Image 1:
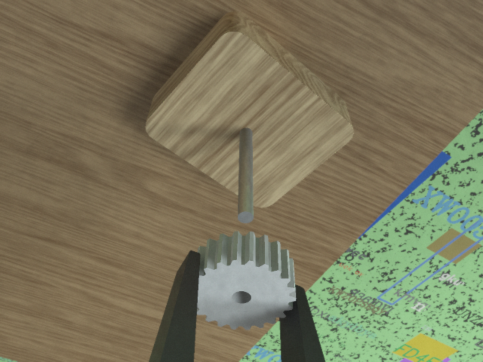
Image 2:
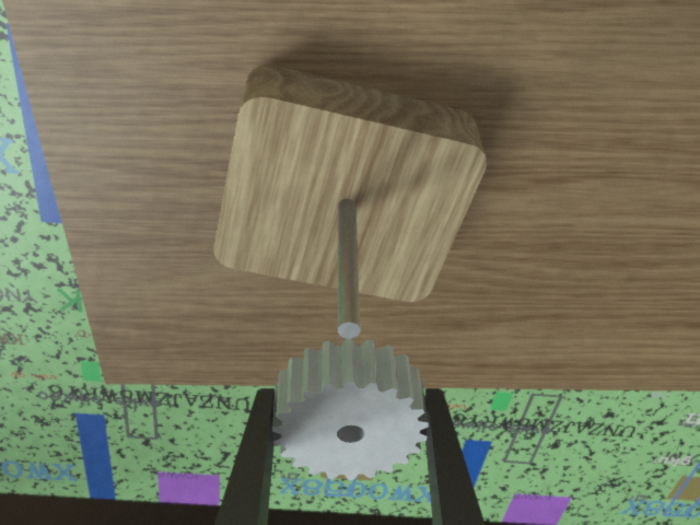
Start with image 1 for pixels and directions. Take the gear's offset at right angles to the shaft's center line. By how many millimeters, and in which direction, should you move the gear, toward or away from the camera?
2.1 mm toward the camera
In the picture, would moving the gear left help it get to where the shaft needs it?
No
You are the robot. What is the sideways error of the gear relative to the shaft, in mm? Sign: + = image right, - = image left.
-0.8 mm
